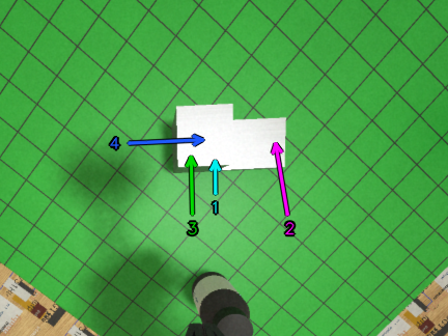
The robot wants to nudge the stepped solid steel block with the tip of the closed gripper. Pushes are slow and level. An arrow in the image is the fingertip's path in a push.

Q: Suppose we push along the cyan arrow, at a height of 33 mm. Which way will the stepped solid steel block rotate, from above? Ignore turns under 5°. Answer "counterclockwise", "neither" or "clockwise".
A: neither
